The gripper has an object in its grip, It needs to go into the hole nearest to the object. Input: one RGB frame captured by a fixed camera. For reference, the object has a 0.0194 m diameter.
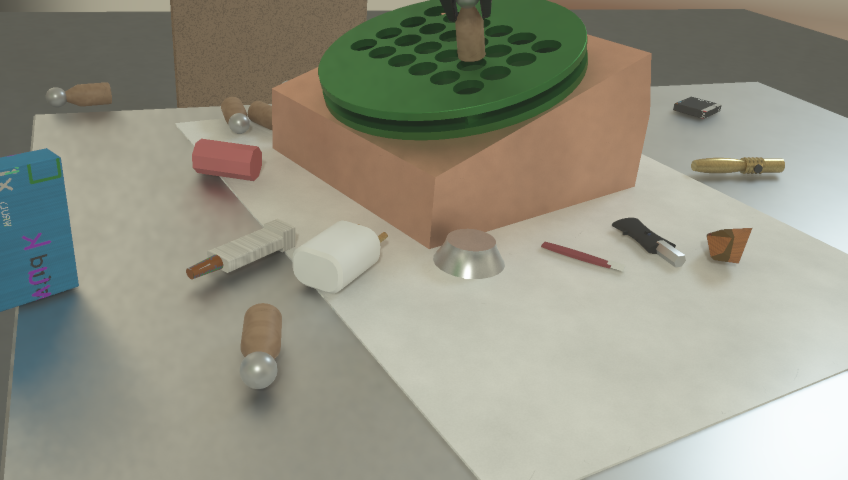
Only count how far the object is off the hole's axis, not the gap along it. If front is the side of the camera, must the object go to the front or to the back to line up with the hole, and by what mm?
To the front, 6.4 mm.
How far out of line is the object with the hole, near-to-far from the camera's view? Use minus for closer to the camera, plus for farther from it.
+6.4 mm
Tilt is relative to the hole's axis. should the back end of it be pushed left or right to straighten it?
left
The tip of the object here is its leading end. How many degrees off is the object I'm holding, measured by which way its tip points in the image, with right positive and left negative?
-2.7°
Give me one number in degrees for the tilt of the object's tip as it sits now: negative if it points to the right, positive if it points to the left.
+2.7°
